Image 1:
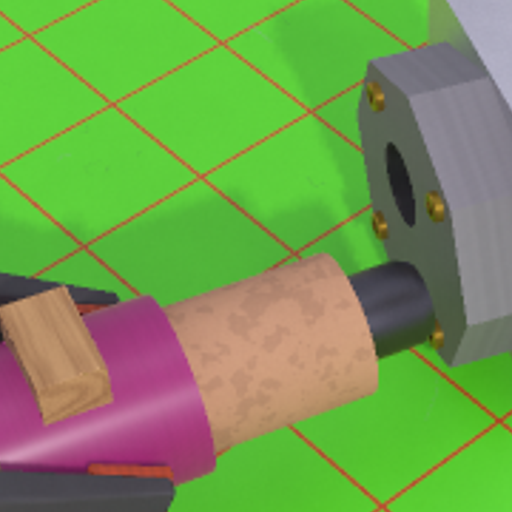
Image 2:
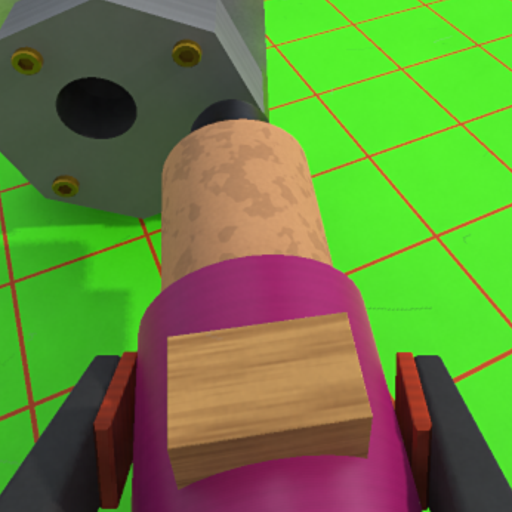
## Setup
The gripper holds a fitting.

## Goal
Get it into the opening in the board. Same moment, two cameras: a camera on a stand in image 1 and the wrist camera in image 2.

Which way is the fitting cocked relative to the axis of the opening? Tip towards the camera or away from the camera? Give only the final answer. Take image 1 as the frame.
Away
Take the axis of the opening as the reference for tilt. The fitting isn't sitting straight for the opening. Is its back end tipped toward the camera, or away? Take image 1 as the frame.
Toward
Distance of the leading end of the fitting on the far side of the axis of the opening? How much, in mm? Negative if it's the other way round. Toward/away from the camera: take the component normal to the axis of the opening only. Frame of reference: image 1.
-20
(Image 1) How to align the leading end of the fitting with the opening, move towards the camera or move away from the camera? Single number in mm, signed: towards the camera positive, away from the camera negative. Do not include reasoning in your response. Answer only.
-20
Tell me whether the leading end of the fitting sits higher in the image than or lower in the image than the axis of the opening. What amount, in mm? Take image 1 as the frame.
Lower, 24 mm
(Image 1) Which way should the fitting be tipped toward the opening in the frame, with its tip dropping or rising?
dropping
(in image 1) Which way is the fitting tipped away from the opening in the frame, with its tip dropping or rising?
rising
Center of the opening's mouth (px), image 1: (400, 184)
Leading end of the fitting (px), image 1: (419, 297)
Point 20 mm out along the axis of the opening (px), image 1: (310, 207)
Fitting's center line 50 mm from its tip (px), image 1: (186, 380)
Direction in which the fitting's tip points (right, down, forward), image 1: [0.88, -0.34, 0.34]
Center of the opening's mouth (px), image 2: (96, 109)
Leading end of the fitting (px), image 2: (230, 125)
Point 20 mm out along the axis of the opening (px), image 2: (79, 169)
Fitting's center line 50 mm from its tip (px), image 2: (252, 319)
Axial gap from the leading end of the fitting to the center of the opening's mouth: 7 mm
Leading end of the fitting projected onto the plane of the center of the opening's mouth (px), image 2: (230, 105)
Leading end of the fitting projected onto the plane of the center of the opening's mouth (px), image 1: (453, 288)
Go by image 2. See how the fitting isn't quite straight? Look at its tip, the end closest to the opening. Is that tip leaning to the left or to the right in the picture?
Left
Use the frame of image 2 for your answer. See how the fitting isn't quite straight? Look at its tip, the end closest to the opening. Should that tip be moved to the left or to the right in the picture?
Right
